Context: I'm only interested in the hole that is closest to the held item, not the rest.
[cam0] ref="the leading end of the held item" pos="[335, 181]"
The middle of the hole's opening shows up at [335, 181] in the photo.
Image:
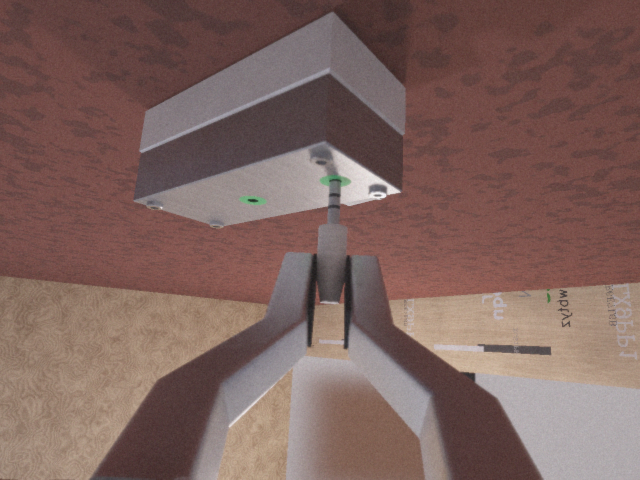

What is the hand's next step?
It's lined up and straight, so slide it straight in.

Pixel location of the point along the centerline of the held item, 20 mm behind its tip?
[332, 248]

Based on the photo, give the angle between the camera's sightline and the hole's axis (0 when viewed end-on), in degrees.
68

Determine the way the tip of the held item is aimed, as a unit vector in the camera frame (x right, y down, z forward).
[0.05, -0.97, 0.24]

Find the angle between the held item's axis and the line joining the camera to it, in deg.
69

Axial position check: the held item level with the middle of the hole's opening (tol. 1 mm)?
Yes

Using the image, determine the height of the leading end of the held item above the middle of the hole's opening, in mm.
0

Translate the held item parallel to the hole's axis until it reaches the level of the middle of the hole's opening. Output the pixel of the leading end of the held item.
[335, 181]

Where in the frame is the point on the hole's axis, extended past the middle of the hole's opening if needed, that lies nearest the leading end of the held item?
[335, 181]

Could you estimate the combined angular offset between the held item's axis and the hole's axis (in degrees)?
0
